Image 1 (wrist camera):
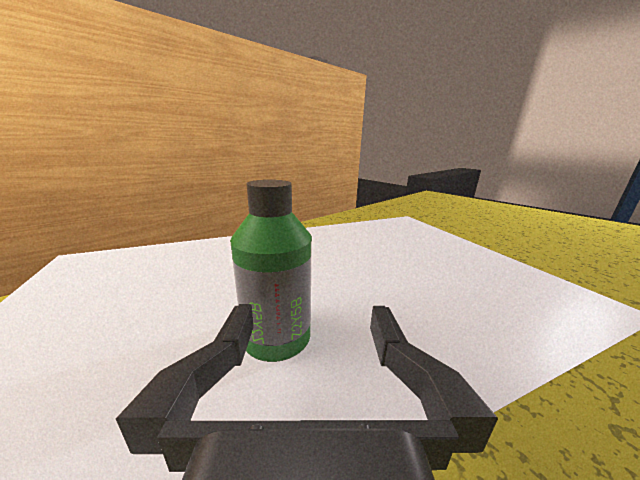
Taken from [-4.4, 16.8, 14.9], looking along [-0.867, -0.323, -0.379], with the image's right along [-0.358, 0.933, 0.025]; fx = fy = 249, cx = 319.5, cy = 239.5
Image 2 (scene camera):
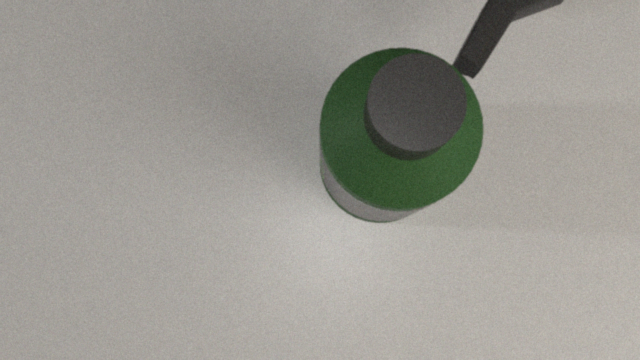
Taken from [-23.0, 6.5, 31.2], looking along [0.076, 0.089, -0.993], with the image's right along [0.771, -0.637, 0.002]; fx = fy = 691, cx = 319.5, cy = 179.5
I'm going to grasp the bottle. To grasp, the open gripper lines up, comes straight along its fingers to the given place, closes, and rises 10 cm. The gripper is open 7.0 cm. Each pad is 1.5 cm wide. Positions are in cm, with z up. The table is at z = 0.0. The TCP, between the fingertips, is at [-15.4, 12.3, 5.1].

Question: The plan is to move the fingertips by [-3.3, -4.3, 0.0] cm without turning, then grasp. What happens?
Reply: It's held firmly, and lifts cleanly.
